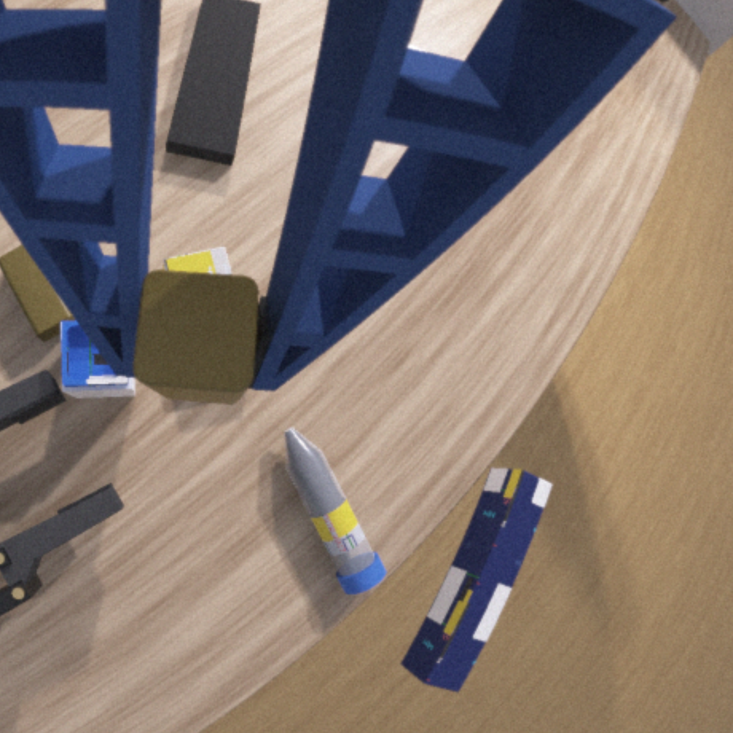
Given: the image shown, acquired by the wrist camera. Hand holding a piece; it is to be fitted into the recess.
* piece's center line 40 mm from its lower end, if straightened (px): (230, 330)
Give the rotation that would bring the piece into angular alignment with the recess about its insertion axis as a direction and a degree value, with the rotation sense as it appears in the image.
anticlockwise 9 deg
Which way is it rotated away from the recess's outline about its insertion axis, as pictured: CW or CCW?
CW
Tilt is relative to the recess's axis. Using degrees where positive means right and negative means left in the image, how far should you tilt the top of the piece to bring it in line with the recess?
8°
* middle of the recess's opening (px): (93, 351)
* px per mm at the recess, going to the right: 2.7
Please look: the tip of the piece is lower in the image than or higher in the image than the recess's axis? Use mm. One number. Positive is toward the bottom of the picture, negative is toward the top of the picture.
12.6
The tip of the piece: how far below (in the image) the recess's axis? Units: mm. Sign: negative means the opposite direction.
12.6
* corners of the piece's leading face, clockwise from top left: (168, 320), (245, 326), (239, 403), (161, 396)
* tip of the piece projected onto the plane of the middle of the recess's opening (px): (182, 386)
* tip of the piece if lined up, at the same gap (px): (65, 307)
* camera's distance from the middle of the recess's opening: 20.0 cm
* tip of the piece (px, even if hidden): (203, 361)
